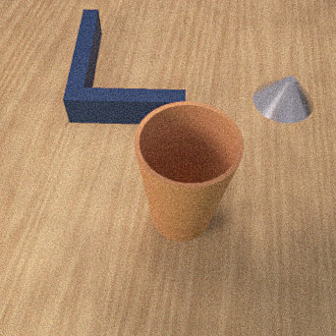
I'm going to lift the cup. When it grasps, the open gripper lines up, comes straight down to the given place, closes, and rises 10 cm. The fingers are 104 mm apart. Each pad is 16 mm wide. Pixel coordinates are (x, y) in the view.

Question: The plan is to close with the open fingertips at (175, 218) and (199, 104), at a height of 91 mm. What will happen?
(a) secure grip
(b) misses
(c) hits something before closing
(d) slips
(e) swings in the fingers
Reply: a
